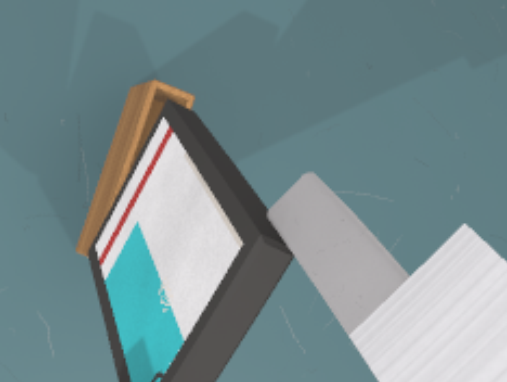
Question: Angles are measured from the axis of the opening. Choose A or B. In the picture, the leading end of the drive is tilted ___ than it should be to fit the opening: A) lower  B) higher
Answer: B
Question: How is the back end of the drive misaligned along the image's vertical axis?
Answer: Tilted down
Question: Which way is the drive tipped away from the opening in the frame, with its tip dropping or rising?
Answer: rising
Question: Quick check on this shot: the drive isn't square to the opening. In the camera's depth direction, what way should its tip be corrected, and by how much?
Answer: Toward the camera, 6°
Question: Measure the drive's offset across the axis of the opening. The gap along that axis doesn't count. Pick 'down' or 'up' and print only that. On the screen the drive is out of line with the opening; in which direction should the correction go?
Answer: up
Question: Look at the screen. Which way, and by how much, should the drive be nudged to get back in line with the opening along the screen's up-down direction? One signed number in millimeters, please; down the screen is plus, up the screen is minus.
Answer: -1.7 mm
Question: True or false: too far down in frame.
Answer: True
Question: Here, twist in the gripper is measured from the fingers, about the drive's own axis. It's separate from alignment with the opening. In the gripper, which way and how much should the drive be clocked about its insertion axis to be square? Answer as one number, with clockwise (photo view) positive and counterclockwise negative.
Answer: 16°
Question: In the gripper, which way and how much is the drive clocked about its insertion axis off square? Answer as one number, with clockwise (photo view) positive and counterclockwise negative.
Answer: -16°
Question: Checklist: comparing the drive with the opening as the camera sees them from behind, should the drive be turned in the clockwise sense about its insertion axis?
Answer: No
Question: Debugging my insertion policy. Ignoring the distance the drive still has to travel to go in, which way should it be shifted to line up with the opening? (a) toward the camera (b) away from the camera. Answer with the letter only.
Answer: b
